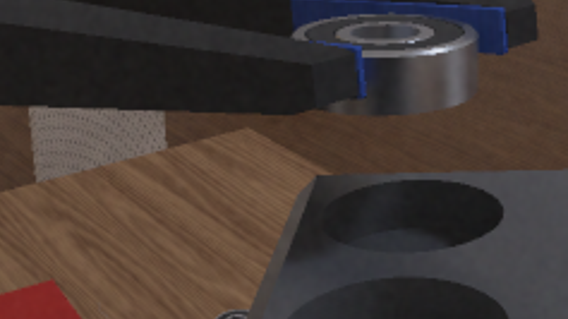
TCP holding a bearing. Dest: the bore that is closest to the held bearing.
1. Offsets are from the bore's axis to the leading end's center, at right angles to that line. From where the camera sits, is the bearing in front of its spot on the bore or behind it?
in front
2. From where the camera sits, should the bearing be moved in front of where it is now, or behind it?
behind
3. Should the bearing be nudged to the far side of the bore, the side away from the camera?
Yes
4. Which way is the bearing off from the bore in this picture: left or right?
left
